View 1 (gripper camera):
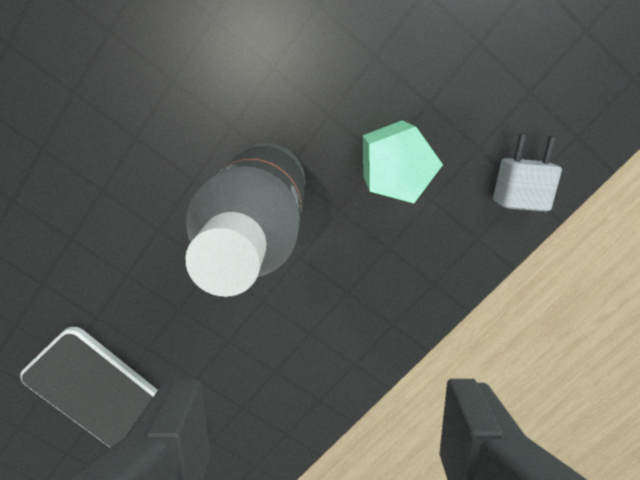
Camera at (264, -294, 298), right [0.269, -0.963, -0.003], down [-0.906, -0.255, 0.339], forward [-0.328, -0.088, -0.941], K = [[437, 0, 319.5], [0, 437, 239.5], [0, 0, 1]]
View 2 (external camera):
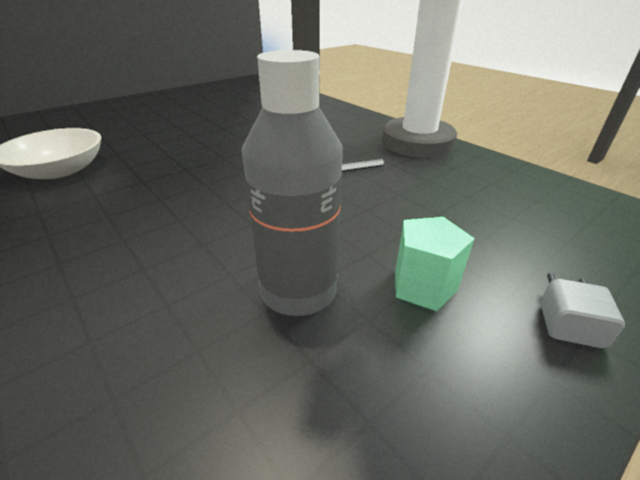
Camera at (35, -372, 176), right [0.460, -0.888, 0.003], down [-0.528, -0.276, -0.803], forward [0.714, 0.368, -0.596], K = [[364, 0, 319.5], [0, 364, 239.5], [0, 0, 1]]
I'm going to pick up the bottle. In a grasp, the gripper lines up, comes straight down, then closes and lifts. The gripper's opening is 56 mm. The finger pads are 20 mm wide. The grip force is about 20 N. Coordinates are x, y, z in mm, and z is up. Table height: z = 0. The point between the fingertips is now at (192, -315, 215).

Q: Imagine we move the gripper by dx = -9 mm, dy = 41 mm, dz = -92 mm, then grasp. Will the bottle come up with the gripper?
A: Yes

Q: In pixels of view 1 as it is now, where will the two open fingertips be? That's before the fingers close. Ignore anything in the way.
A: (162, 260) and (291, 259)
